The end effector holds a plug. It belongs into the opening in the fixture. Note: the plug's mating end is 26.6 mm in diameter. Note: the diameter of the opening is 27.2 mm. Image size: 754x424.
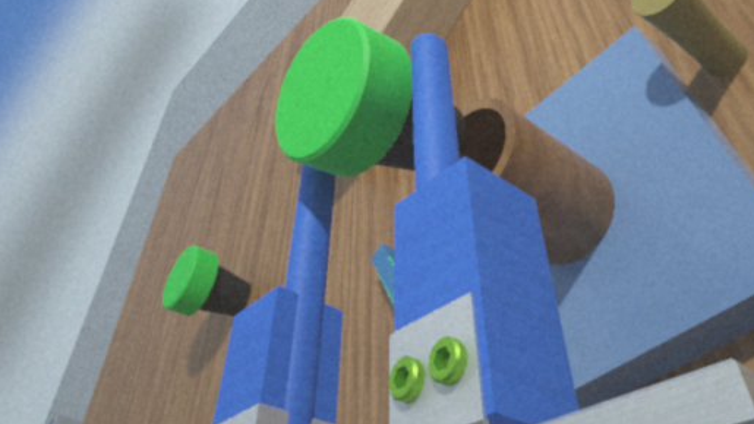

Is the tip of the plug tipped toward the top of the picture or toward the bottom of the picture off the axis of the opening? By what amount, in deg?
Up, 6°
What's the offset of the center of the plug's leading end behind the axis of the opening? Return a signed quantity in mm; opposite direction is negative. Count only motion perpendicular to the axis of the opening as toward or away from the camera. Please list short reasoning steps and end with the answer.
Tip at (437, 137), opening at (468, 151)
Gap along the axis ≈ 6.3 mm
Pushed straight in, it lands at (453, 147)
Its miss has a component of 14.7 px away from the viewer
Scale that way ≈ 2.06 px/mm
Offset = 14.7 / 2.06 = 7.1 mm
Final answer: 7.1
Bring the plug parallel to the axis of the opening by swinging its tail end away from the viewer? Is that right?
Yes
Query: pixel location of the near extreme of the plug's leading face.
(459, 150)
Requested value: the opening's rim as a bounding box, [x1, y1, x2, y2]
[434, 108, 505, 197]
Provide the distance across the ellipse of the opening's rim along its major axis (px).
99 px
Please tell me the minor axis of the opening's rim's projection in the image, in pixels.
58 px
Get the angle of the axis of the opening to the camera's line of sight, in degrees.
55°
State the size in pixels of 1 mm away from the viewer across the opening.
2.1
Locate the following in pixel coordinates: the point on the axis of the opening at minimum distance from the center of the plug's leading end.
(452, 141)
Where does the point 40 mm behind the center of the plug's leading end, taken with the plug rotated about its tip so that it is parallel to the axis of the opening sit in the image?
(322, 67)
